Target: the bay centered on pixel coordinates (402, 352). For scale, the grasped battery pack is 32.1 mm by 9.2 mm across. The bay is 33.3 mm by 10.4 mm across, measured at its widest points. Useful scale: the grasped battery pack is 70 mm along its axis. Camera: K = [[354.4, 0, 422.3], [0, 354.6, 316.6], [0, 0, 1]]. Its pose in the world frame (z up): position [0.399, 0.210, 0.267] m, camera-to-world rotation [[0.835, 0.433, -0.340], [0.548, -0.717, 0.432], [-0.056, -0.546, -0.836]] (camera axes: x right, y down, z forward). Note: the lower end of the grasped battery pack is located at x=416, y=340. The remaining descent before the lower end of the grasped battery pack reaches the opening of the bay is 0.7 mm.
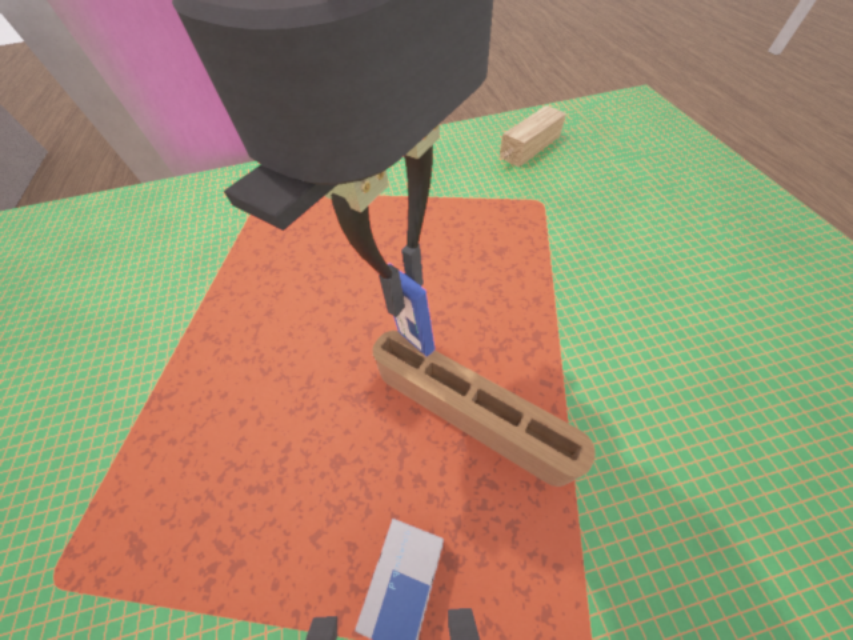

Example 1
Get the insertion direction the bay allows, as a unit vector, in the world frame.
[0.00, 0.00, -1.00]
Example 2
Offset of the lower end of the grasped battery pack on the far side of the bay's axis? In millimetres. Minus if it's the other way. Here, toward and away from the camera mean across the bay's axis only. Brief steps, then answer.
Lower end at x=416, y=340, bay at x=402, y=352
Gap along the axis ≈ 0.7 mm
Pushed straight in, it lands at x=416, y=340
Its miss has a component of 9.1 px away from the camera
Scale that way ≈ 1.2 px/mm
Offset = 9.1 / 1.2 = 7.6 mm
Answer: 7.6
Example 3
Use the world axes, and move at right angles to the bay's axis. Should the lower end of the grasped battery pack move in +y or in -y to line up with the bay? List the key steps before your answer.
Move right ≈ -11.5 mm, along [0.72, 0.69, 0.00]
Move away from the camera ≈ -7.6 mm, along [-0.69, 0.72, 0.00]
y: -11.5 × 0.69 + -7.6 × 0.72 = -13.4 mm
Answer: -y
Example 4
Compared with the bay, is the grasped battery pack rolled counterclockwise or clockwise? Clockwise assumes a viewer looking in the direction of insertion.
clockwise
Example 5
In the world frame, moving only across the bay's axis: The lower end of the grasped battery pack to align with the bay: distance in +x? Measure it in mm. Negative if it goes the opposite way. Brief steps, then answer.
Move right ≈ -11.5 mm, along [0.72, 0.69, 0.00]
Move away from the camera ≈ -7.6 mm, along [-0.69, 0.72, 0.00]
x: -11.5 × 0.72 + -7.6 × -0.69 = -3.0 mm
Answer: -3.0
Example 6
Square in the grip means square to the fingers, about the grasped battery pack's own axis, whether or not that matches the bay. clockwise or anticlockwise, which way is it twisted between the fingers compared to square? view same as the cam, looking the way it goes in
clockwise
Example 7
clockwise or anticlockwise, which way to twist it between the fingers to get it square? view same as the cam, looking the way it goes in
anticlockwise
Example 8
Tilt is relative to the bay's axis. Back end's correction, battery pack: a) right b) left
a
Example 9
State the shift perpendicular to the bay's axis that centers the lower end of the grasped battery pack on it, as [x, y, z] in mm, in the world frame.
[-3.1, -13.4, 0.0]
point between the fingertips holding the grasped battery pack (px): x=406, y=298
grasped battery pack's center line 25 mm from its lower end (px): x=411, y=322
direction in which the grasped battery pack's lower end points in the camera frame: [0.10, 0.54, 0.83]
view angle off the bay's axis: 28°
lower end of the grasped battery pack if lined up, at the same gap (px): x=402, y=352
